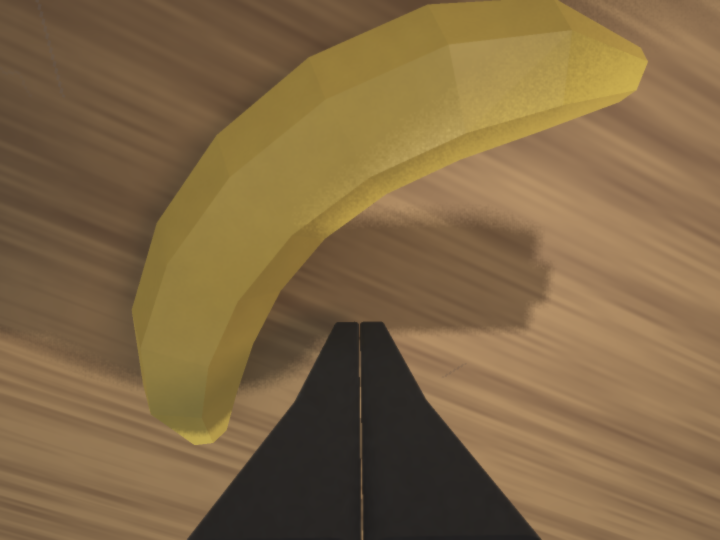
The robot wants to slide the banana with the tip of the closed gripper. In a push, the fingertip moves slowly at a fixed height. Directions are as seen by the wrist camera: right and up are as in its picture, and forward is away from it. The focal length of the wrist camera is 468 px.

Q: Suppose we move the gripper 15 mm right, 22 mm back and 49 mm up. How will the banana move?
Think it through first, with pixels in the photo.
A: The push goes from (359, 332) to (432, 98).
In the photo, it goes mostly up.
The center of mass is at (302, 215).
The push's line passes right of the center of mass.
Pushing up, right of the center of mass, turns it counterclockwise.
Answer: It slides, and turns counterclockwise by about 15° (seen from above).
